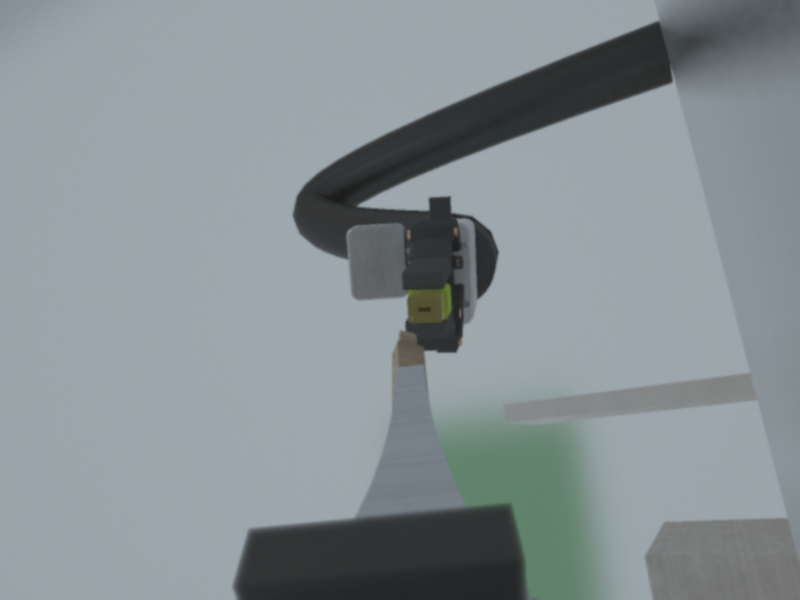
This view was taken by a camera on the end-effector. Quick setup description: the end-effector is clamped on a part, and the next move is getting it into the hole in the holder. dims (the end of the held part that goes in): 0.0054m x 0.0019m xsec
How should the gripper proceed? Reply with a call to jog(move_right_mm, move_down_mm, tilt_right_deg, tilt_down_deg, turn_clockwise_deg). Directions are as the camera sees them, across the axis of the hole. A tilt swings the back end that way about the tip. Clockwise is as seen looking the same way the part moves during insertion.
jog(-4.6, 8.2, -11, -14, -24)
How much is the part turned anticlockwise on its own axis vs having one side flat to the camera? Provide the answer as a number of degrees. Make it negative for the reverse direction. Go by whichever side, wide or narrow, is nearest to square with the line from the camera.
-21
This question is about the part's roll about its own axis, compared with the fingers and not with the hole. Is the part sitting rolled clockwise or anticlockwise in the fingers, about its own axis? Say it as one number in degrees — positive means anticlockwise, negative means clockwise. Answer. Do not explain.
-26
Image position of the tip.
(407, 334)
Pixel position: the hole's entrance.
(424, 309)
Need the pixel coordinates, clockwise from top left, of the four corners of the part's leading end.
(399, 329), (416, 334), (414, 339), (397, 334)
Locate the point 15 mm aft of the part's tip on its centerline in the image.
(408, 360)
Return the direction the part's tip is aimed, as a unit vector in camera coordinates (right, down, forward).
[-0.01, -0.43, 0.90]
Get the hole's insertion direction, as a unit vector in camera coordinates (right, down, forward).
[0.18, -0.20, 0.96]
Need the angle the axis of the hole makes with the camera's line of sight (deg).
15 degrees
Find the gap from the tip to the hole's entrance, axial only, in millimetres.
69.6 mm
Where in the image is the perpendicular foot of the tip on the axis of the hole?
(392, 359)
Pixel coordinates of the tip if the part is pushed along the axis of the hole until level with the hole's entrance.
(435, 291)
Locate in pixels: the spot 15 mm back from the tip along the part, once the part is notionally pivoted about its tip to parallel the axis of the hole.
(398, 348)
